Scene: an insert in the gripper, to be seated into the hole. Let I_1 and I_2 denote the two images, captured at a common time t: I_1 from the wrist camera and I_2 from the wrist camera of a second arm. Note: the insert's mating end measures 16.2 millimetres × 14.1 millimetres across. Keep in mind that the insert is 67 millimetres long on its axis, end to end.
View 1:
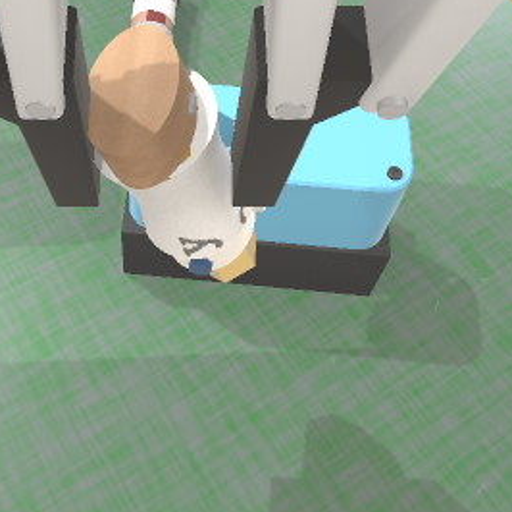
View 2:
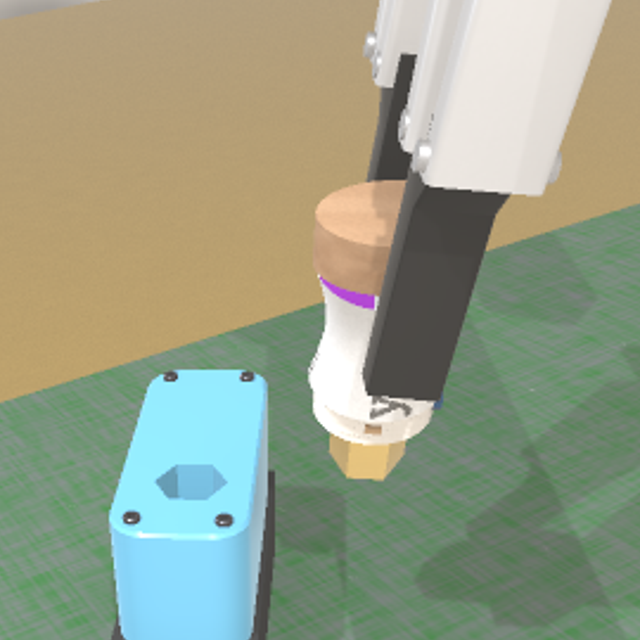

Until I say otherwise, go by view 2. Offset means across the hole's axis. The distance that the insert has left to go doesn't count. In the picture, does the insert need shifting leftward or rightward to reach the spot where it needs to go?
It needs shifting leftward.

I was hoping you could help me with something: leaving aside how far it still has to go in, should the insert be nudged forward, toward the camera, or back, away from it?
forward

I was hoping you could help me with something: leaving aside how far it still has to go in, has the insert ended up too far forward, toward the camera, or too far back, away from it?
back

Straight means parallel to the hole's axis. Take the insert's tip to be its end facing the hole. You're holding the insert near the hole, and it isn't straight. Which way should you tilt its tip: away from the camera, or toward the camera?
toward
